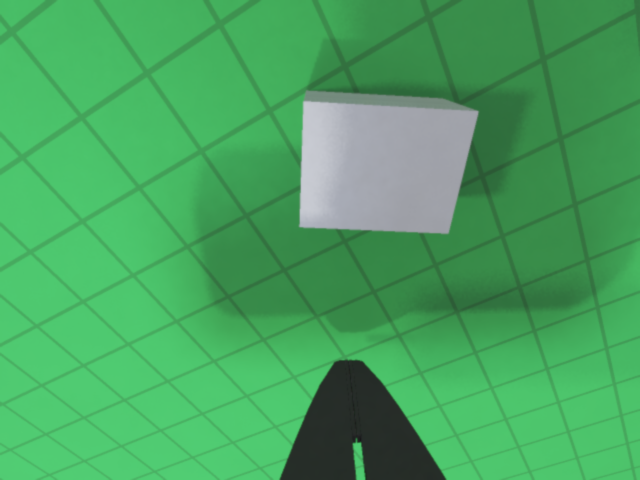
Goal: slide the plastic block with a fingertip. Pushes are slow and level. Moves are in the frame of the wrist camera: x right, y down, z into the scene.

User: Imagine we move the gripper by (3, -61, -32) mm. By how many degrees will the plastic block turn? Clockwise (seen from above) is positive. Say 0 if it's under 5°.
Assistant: 0

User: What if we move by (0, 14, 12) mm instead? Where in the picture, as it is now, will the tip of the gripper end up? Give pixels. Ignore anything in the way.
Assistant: (345, 386)

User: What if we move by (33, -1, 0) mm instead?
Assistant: (433, 360)

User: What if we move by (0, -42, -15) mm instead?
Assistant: (351, 253)

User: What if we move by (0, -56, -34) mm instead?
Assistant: (357, 209)
